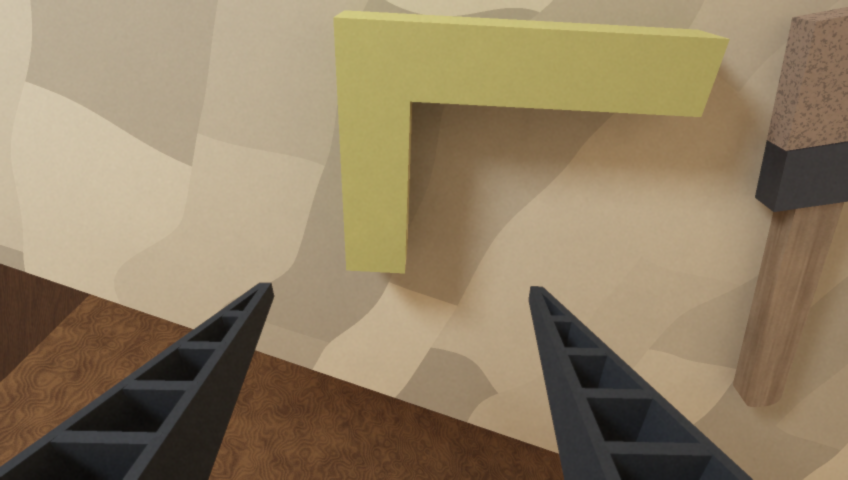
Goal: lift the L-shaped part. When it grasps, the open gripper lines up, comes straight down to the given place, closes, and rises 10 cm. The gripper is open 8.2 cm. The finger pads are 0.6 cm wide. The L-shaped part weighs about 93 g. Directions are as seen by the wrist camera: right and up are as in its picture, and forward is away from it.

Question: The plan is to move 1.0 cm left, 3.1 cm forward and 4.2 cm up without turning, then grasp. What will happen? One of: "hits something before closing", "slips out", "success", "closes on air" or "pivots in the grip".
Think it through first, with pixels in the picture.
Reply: Open fingertips: (274, 172) and (486, 174)
Their height above the table: 1.6 cm
Way in: clear.
The fingers overlap it by 0.6 cm from their tips.
Width at the pads: 2.4 cm
Once gripped, the pads press on it head-on.
Weight: about 93 g
Center of mass: (463, 111), 3.8 cm horizontally from the middle of where it's gripped
The pads can hold that.
Answer: success

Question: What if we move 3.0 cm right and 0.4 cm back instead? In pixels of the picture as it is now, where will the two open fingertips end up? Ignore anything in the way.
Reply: (363, 290) and (628, 294)

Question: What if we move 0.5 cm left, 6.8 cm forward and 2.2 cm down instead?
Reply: (309, 320) and (484, 323)

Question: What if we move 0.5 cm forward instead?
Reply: (278, 287) and (525, 291)

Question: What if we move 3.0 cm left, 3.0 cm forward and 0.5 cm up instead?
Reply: (220, 268) and (433, 271)
